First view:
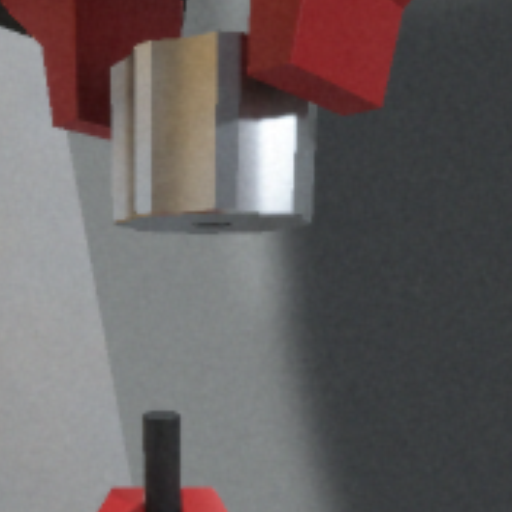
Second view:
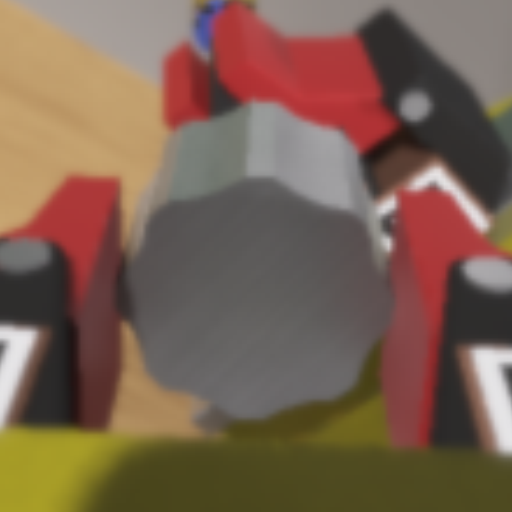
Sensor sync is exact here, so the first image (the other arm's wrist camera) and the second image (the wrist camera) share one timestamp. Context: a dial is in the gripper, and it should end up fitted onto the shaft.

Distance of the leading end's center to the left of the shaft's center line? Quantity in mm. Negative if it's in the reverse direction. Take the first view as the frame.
-7.1
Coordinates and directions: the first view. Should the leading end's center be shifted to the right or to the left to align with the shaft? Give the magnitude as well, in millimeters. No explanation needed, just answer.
left, 7.1 mm
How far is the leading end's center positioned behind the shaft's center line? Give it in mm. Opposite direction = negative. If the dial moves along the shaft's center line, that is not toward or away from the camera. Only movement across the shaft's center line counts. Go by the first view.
4.2
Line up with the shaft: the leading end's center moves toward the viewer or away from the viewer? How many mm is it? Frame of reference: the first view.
toward, 4.2 mm
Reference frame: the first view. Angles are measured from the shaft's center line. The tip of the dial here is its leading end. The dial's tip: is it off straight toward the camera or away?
Toward, by 5°.
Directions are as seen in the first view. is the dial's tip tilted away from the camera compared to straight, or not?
no
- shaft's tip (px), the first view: [161, 414]
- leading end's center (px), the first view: [211, 224]
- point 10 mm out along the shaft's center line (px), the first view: [160, 346]
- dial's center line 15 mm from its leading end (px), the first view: [213, 108]
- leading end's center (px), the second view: [257, 211]
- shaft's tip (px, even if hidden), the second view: [228, 159]
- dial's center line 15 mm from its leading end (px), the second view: [255, 279]
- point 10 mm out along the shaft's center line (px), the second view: [229, 195]
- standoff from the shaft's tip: 26.4 mm
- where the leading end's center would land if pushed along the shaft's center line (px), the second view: [250, 110]
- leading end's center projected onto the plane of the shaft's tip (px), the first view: [209, 407]
